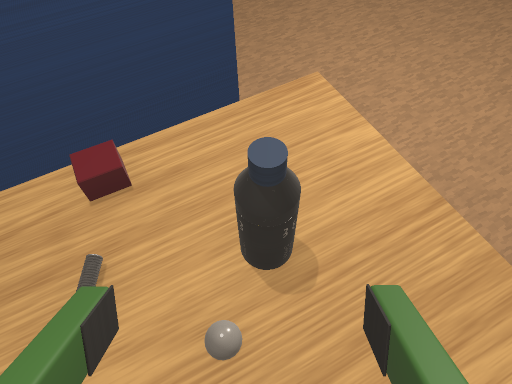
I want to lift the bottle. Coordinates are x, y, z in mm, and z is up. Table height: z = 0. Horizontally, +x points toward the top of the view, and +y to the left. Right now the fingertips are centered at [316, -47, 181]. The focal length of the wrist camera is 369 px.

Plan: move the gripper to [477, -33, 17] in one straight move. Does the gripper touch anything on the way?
Yes

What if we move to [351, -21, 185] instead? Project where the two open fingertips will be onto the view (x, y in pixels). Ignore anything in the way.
[75, 231] and [299, 229]

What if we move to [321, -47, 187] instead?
[112, 292] and [364, 291]

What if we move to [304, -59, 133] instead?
[163, 358] and [369, 357]

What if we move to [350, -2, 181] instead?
[39, 238] and [258, 236]

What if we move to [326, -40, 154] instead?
[124, 302] and [335, 302]

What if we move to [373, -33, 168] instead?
[120, 210] and [315, 209]

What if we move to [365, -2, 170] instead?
[60, 223] and [259, 221]
